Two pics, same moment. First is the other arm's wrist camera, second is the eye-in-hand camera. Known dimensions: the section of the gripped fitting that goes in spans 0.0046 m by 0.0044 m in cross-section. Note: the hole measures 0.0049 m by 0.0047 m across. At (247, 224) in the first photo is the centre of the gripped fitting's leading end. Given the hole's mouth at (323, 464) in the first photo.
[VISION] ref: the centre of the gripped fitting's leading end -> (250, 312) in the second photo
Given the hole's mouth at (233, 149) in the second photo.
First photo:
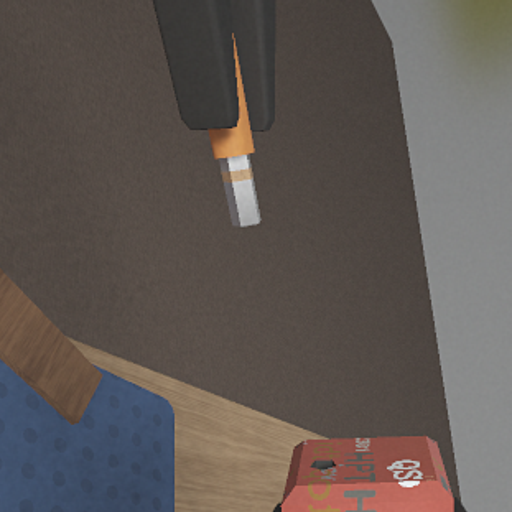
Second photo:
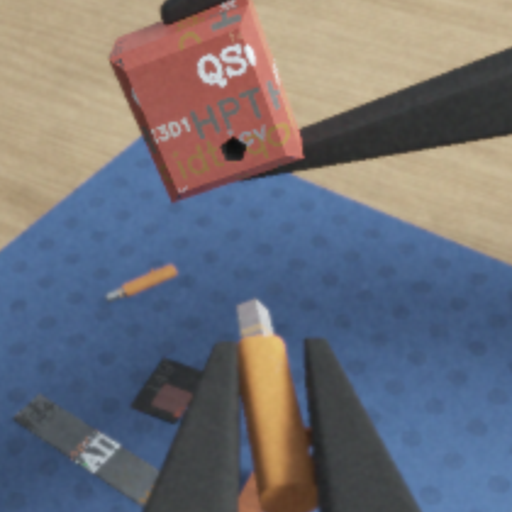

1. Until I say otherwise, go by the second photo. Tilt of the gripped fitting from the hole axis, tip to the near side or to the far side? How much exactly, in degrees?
3° to the near side
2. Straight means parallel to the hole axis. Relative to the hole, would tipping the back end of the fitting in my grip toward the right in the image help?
No
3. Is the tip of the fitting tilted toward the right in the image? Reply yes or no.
no
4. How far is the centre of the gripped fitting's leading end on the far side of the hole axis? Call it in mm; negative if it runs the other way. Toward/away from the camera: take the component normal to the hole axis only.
9.0
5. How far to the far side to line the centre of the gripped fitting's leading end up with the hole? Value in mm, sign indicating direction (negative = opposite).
-9.0
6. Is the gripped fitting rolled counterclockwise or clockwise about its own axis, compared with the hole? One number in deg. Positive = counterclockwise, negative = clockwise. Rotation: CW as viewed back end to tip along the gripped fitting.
-17
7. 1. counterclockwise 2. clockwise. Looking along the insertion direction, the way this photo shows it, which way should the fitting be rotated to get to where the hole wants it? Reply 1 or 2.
1
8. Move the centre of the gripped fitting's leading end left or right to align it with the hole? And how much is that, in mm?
2.7 mm left
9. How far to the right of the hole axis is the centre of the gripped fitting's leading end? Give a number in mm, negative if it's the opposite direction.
2.7
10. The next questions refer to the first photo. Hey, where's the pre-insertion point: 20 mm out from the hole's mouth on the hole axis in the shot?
(316, 356)
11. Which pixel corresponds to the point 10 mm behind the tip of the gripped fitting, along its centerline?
(234, 153)
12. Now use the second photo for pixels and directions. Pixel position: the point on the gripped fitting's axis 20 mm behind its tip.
(269, 398)
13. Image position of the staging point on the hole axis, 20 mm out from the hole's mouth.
(232, 195)
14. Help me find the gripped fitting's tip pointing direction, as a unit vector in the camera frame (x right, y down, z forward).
[-0.09, -0.53, 0.85]
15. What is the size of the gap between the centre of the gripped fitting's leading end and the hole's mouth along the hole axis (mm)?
41.3
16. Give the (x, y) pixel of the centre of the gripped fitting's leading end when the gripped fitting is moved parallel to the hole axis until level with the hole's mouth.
(248, 196)
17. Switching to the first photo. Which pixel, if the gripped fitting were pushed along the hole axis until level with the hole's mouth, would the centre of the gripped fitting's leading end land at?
(272, 465)
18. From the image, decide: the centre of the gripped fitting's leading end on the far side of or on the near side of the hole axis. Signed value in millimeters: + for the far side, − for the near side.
1.7
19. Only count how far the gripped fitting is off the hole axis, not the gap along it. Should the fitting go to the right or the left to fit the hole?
It should go to the right.
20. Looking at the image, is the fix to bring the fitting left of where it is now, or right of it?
The fix is to bring it right.
